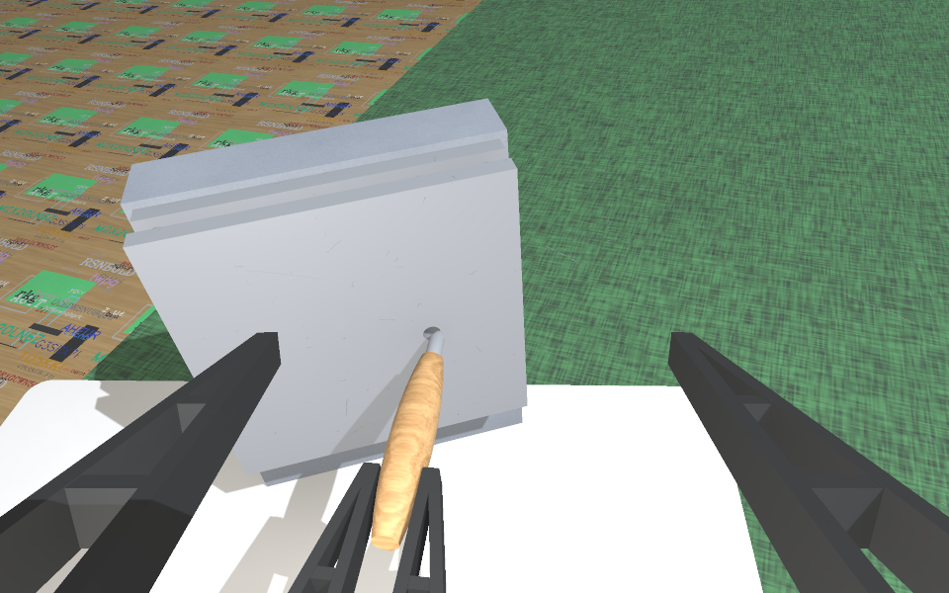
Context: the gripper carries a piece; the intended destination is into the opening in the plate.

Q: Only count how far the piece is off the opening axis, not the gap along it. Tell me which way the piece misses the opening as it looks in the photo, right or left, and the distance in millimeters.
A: Right, 2.1 millimeters

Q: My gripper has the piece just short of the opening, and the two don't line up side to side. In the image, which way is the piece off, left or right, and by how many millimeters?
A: Right, 2.1 mm

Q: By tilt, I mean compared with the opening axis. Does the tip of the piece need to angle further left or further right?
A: Further left

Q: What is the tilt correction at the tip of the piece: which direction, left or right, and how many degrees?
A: Left, 21.4°
